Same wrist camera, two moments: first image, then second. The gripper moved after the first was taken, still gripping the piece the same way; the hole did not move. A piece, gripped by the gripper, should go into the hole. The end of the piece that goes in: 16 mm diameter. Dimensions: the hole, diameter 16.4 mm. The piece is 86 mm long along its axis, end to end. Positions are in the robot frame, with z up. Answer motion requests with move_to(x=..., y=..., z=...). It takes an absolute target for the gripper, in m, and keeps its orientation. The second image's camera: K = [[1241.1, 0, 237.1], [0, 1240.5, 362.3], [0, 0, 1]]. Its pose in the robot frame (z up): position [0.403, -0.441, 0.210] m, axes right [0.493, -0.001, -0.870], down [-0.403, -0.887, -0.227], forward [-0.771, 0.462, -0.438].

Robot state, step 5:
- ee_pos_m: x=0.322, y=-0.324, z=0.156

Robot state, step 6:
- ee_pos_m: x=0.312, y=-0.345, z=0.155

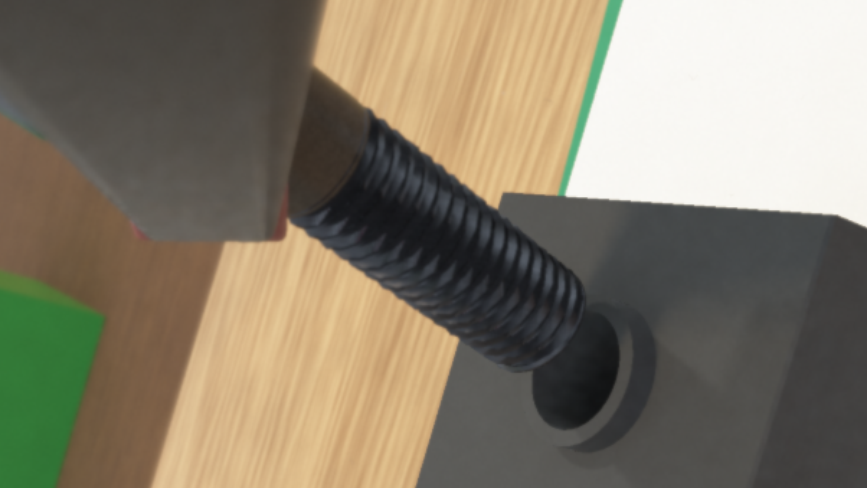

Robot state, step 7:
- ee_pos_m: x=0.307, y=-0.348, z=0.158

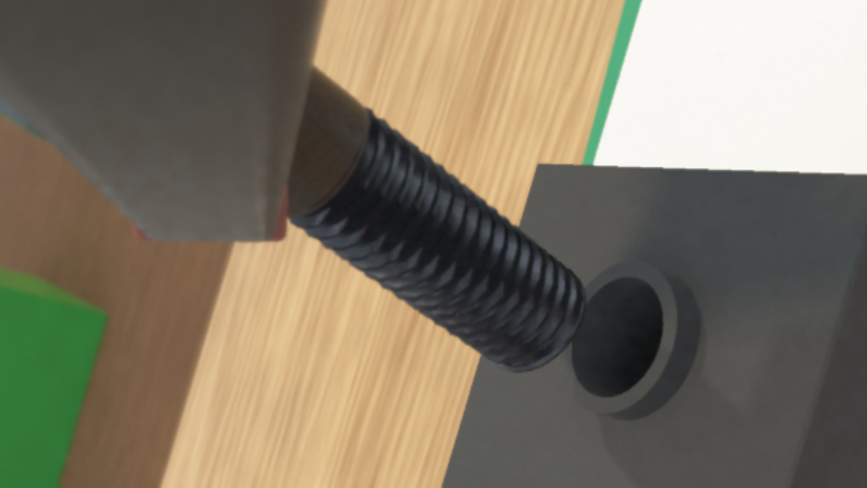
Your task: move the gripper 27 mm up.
move_to(x=0.307, y=-0.348, z=0.185)
